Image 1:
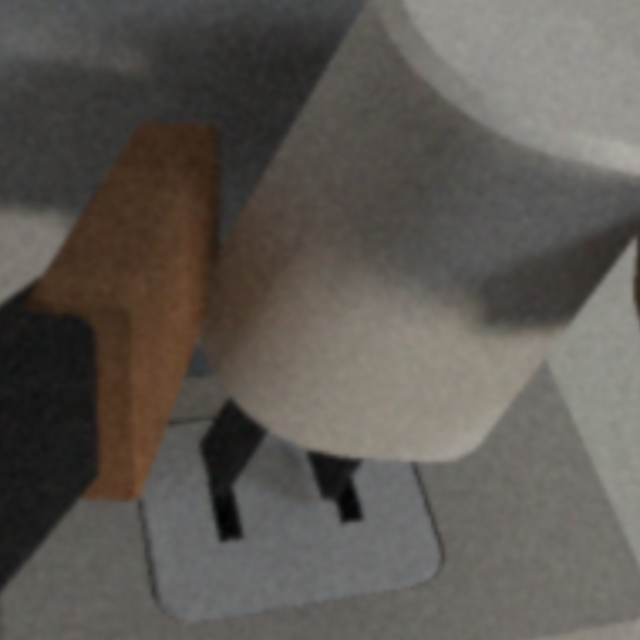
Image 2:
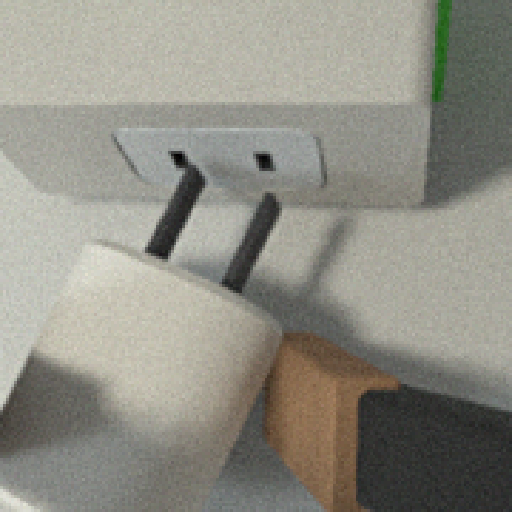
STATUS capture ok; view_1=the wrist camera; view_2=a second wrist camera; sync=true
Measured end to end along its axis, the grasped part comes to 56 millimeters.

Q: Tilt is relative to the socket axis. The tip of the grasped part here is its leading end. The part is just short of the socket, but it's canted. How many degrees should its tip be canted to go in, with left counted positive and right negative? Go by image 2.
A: +20°
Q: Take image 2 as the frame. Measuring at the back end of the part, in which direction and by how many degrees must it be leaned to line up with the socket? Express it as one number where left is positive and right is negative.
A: -20°
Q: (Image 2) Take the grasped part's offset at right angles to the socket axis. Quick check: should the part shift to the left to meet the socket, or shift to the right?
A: It should shift to the left.
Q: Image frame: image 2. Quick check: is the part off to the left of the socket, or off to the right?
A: It's off to the right.
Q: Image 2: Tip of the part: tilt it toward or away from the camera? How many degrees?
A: Away, 5°
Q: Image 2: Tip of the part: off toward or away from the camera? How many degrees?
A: Toward, 5°
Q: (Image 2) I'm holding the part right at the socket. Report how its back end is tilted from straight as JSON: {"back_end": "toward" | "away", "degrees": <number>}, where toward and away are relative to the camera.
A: {"back_end": "away", "degrees": 5}
